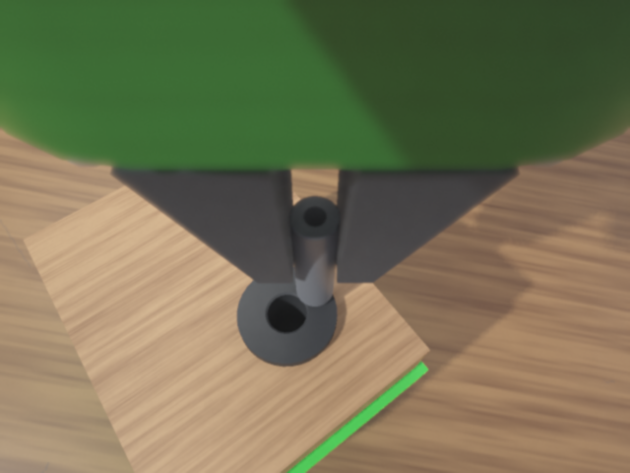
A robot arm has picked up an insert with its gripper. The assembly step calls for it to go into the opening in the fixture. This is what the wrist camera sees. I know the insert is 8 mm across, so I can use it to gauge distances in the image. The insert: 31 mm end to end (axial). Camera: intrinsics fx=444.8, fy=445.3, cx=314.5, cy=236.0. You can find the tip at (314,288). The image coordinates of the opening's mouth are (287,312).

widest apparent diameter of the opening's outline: 40 px
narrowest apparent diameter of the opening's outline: 38 px
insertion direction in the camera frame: [0.00, 0.48, 0.88]
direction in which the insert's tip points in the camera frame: [0.00, 0.46, 0.89]
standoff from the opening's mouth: 1.5 mm
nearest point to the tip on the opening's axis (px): (286,310)
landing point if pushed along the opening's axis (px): (314,291)

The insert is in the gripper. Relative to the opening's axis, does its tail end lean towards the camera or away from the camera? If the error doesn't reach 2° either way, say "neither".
neither

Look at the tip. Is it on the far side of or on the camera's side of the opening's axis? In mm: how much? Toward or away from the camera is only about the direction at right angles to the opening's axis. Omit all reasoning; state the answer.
far side, 4.3 mm
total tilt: 1°
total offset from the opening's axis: 7.7 mm
